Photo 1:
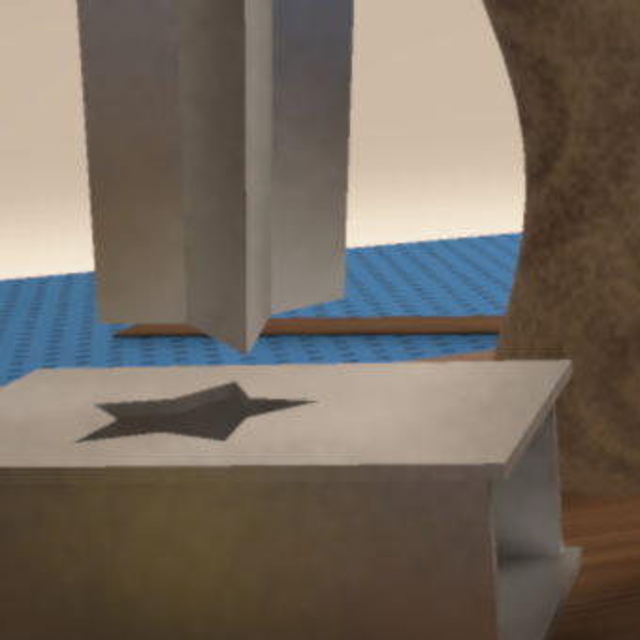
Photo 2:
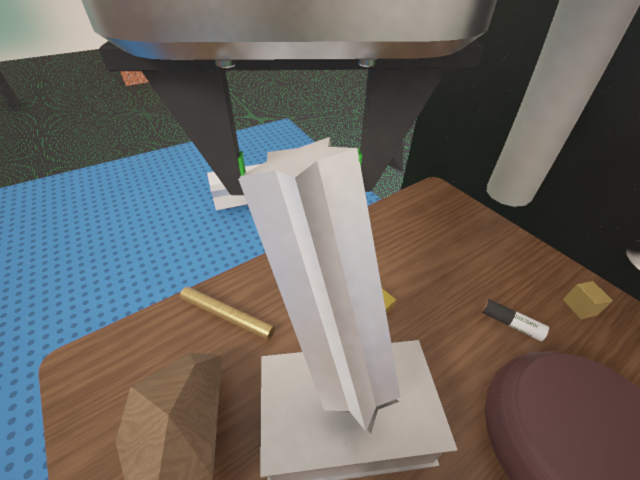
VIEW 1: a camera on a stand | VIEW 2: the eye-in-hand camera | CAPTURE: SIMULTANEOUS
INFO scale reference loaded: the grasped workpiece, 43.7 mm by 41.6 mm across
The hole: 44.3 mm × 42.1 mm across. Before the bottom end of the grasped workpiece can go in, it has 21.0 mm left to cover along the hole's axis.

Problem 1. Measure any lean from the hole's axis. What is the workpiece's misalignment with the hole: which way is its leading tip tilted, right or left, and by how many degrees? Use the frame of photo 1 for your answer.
Left, 5 degrees
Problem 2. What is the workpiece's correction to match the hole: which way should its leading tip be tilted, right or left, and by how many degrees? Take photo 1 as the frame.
Right, 5 degrees
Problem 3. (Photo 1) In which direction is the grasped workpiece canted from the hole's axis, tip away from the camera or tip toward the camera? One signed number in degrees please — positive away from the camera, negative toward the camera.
+20
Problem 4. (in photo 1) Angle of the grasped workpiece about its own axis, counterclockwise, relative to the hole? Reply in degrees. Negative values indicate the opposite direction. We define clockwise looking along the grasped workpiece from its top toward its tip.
-3
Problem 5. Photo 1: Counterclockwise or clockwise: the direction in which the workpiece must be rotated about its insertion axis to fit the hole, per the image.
counterclockwise
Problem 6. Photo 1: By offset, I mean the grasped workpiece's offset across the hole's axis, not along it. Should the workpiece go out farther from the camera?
No
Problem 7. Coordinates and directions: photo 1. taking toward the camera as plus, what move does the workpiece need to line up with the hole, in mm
+3.9 mm
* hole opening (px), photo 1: (190, 412)
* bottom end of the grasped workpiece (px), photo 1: (215, 291)
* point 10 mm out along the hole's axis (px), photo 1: (183, 359)
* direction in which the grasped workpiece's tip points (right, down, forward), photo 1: [-0.12, 0.82, 0.56]
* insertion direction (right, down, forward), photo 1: [0.05, 0.96, 0.29]
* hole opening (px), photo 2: (362, 394)
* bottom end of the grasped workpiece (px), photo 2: (360, 392)
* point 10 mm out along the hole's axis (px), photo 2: (364, 387)
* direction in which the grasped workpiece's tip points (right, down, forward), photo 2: [0.23, 0.84, 0.49]
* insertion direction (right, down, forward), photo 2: [-0.01, 0.71, 0.71]
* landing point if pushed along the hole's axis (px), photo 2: (357, 405)
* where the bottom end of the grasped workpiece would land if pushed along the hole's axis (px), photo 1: (229, 403)
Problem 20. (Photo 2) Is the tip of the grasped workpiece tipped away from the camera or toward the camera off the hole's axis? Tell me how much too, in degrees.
9° toward
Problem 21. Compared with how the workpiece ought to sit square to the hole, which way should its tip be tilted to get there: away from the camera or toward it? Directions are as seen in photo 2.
Away from the camera
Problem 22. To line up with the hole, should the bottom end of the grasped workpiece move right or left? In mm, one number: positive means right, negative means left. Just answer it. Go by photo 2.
+1.7
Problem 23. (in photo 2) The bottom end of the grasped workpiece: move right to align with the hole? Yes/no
yes
